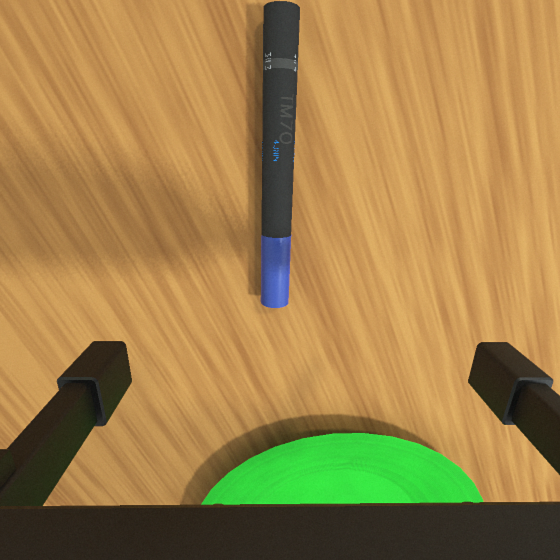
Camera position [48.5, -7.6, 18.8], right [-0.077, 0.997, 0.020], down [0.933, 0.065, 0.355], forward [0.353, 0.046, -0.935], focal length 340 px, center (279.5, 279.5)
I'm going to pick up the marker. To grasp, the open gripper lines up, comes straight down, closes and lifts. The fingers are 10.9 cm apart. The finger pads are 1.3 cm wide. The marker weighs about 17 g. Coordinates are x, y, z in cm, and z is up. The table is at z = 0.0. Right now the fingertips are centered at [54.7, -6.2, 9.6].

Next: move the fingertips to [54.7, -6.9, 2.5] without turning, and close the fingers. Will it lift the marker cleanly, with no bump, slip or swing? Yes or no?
No

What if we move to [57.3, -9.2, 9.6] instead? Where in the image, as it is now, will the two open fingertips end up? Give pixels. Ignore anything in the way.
[42, 421] and [364, 420]
